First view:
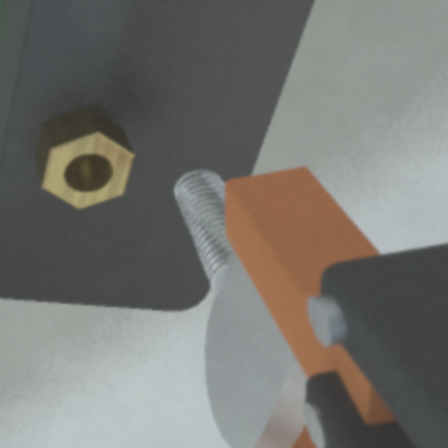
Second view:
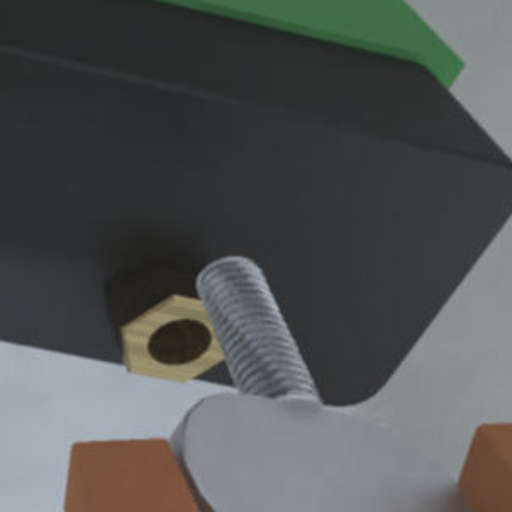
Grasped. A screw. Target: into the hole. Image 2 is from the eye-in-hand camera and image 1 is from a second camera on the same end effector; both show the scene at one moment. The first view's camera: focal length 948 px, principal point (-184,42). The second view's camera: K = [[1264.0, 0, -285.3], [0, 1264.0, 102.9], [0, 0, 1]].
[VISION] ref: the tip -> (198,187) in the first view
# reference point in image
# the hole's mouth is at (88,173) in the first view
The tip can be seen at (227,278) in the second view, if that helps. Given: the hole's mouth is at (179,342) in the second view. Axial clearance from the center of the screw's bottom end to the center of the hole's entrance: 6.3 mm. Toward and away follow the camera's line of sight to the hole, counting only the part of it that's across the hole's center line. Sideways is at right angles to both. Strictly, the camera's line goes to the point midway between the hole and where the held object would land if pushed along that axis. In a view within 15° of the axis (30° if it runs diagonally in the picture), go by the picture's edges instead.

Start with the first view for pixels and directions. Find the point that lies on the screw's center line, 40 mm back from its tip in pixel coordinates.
(280,374)
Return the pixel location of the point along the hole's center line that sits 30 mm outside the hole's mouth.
(132,297)
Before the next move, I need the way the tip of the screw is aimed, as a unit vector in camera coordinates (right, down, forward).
[0.09, -0.47, 0.88]
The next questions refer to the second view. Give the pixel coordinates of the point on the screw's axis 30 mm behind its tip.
(313,475)
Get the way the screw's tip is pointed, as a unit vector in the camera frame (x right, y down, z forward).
[0.03, -0.58, 0.82]
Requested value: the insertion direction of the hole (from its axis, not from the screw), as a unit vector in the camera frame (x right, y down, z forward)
[0.01, -0.54, 0.84]
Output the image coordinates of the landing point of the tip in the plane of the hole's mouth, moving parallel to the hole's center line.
(211,246)
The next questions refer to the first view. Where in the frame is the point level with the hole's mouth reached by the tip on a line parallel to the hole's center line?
(186,165)
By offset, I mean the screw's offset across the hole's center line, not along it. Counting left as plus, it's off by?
-15.8 mm
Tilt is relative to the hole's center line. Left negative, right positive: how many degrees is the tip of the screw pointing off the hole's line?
2°
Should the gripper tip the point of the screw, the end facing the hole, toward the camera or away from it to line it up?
Toward the camera
